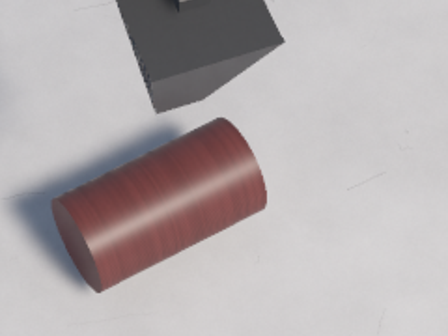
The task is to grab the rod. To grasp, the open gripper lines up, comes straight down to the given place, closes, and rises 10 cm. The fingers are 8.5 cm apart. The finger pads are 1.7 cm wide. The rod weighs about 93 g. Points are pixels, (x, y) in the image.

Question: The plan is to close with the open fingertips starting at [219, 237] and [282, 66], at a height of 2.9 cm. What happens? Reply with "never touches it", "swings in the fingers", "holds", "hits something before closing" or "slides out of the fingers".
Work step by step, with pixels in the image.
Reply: Way in: clear.
The fingers overlap it by 1.3 cm from their tips.
They meet a corner or a slope.
That's too steep for friction to hold.
Answer: slides out of the fingers
